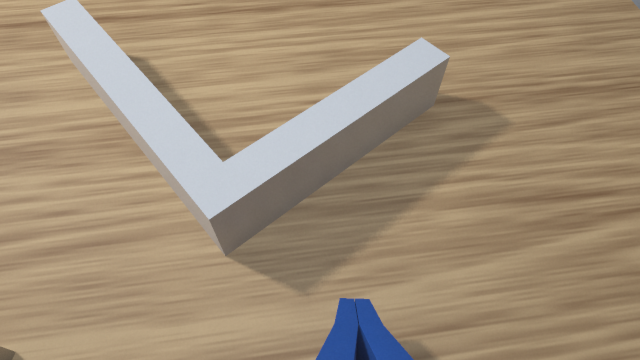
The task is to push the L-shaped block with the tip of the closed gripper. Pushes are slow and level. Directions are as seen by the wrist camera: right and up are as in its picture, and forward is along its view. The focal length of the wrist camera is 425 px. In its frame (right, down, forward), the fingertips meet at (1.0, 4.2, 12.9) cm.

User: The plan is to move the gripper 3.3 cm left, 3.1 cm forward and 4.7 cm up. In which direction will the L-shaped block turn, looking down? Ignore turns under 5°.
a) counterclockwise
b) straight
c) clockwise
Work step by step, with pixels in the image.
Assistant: The push goes from (353, 317) to (258, 165).
In the image, it goes mostly up.
The center of mass is at (226, 119). Projected to the push's height, it's at (227, 123).
The push's line passes through the center of mass.
Pushing up, through the center of mass, slides it with almost no turn.
Answer: b
